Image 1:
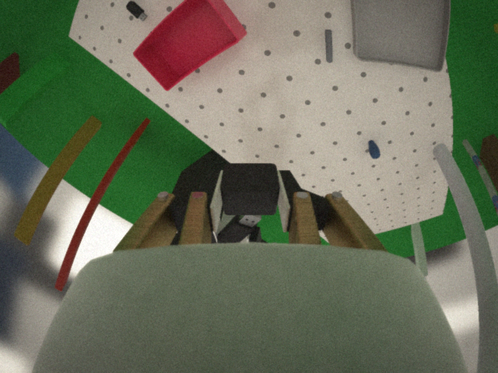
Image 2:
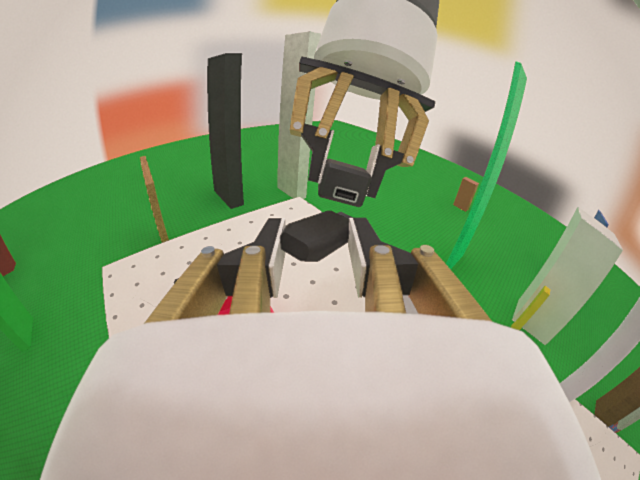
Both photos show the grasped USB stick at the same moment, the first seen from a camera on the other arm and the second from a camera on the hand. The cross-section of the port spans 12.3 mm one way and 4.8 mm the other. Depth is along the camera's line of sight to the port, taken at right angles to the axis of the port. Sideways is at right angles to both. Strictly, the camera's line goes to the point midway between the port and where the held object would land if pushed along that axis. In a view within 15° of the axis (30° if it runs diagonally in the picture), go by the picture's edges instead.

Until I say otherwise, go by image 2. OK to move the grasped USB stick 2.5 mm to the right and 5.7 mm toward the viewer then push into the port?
Not yet. Tilt the grasped USB stick's back end 25.4° to the right and 20.2° away from the viewer, pivoting on its tip. Then make that move, and slide it straight in.

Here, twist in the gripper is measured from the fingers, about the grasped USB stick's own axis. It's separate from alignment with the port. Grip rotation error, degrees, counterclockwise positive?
-19.0°

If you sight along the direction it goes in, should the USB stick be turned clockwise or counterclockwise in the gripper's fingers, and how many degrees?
Counterclockwise, 19.0 degrees
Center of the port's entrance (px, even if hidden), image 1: (253, 196)
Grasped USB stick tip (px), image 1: (254, 213)
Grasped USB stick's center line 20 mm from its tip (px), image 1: (239, 227)
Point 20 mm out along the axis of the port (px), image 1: (252, 217)
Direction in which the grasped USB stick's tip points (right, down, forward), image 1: [0.53, -0.61, -0.58]
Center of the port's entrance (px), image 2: (345, 194)
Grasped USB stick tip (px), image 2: (349, 220)
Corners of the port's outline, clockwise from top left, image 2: (336, 187), (357, 193), (354, 201), (334, 195)
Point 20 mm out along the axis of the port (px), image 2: (350, 205)
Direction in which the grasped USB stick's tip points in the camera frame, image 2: [0.50, -0.25, 0.83]
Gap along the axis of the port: 24.0 mm
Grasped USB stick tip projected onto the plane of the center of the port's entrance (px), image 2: (344, 204)
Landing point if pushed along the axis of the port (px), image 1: (255, 189)
